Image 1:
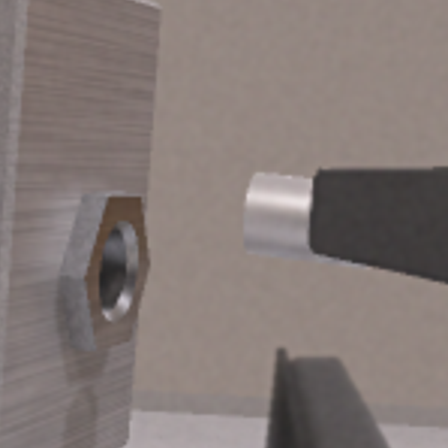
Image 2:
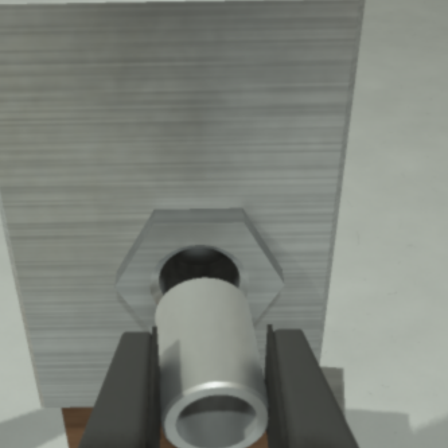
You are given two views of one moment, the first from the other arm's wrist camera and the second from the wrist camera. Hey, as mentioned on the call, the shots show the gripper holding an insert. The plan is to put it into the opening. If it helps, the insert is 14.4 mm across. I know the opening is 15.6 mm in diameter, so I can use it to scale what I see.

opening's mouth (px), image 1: (119, 271)
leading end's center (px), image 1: (252, 213)
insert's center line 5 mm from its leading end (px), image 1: (280, 216)
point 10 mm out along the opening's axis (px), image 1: (170, 277)
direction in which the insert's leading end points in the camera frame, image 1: [-0.93, -0.14, 0.34]
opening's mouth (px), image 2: (199, 286)
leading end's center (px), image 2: (202, 315)
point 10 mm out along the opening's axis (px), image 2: (200, 320)
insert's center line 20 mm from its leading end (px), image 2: (215, 413)
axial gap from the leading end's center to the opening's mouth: 24.5 mm
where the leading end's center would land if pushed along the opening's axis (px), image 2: (200, 227)
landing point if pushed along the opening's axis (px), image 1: (125, 200)
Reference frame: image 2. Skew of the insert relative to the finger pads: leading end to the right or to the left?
left
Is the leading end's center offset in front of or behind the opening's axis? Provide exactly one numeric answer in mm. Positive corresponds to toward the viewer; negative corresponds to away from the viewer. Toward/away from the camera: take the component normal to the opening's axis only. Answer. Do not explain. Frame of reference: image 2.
13.1
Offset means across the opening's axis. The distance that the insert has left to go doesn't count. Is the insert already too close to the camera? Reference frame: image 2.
Yes
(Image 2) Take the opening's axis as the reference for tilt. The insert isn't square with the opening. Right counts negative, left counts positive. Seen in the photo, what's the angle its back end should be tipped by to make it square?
4°
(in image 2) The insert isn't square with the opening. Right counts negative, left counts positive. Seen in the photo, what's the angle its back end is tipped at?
-4°
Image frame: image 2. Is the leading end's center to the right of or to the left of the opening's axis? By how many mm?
right, 0.4 mm
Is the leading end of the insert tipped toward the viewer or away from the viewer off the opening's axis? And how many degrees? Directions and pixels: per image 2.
toward, 1°
